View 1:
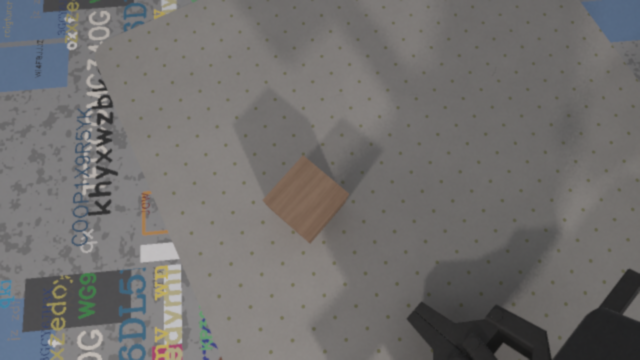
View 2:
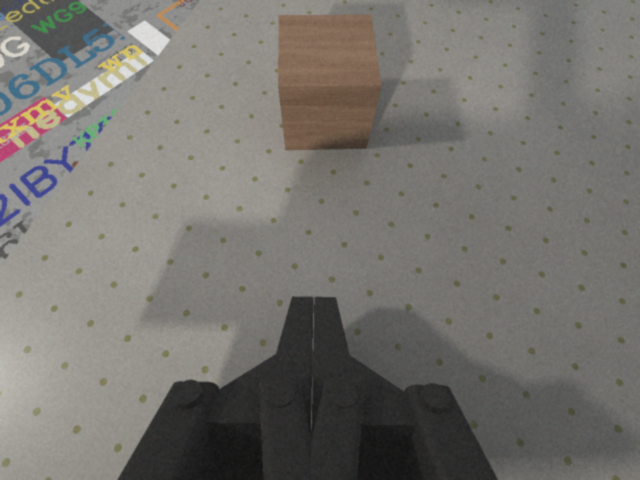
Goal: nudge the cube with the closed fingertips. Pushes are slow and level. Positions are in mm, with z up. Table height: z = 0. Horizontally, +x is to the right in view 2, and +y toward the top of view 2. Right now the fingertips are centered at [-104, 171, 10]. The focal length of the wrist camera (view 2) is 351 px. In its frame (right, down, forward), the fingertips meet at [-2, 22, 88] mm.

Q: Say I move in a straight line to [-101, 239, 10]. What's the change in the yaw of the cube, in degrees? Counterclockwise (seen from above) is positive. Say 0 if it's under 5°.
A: 0

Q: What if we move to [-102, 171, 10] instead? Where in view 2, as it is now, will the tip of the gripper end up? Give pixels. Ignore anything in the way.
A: [321, 329]
